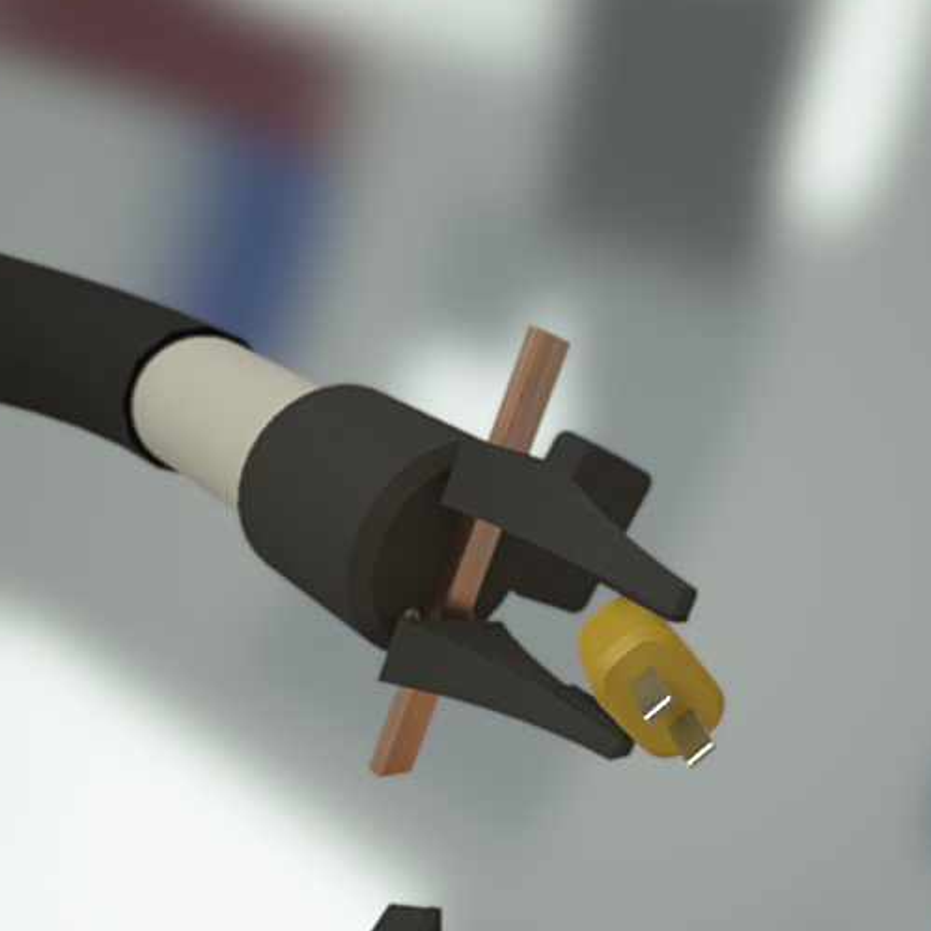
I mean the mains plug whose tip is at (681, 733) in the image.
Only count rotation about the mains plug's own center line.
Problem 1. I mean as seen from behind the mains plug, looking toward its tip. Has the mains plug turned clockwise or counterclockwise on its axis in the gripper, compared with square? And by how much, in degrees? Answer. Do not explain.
Counterclockwise, 28°
